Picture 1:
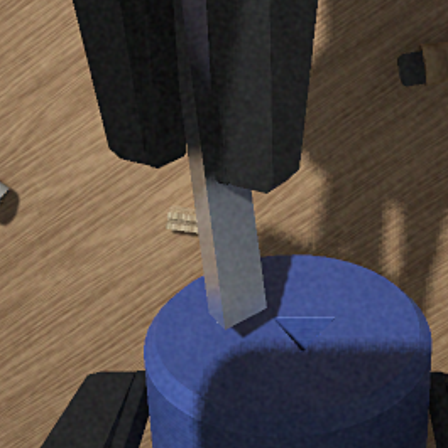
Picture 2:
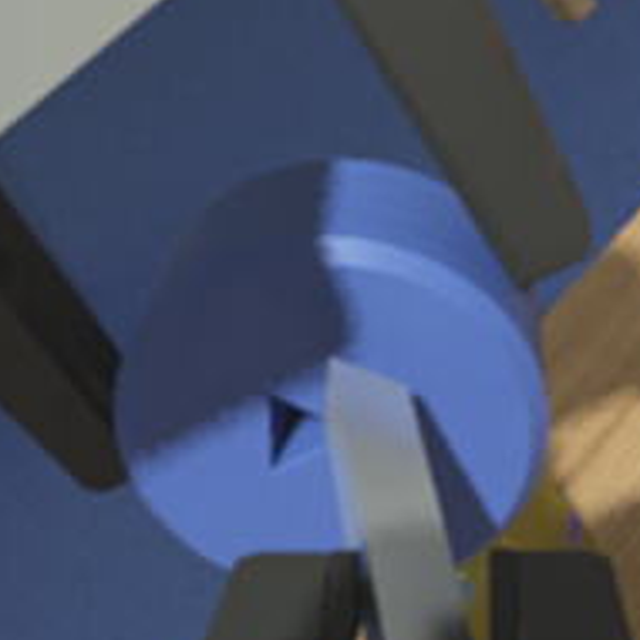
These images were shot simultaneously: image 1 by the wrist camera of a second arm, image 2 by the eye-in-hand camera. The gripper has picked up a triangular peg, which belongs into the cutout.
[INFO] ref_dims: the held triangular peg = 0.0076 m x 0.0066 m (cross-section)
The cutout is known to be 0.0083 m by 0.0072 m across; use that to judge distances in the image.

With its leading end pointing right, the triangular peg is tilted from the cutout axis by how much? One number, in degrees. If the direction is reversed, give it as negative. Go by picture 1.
6
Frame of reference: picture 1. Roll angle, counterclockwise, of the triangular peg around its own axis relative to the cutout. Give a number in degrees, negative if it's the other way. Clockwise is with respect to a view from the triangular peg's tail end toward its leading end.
-5
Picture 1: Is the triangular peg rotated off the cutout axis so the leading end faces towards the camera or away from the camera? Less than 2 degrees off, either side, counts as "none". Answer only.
towards
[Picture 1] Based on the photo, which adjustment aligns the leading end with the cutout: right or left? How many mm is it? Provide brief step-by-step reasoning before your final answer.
Leading end at (233, 316), cutout at (303, 327)
Gap along the axis ≈ 4.3 mm
Pushed straight in, it lands at (235, 345)
Its miss has a component of 69.0 px left
Scale that way ≈ 7.78 px/mm
Offset = 69.0 / 7.78 = 8.9 mm
Answer: right, 8.9 mm
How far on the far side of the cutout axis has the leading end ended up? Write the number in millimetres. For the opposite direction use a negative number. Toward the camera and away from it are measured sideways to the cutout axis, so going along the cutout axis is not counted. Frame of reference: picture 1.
-3.1
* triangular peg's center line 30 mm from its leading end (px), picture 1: (202, 78)
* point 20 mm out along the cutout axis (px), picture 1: (301, 187)
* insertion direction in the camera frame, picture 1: [0.01, 0.96, 0.28]
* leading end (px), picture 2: (353, 389)
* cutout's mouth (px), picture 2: (297, 433)
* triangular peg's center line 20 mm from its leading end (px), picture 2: (397, 597)
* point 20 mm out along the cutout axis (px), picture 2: (262, 608)
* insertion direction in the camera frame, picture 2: [0.01, -0.35, 0.94]
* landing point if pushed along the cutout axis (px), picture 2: (358, 359)
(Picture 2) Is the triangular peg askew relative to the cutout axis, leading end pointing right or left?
left
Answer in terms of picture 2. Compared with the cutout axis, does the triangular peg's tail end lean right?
yes
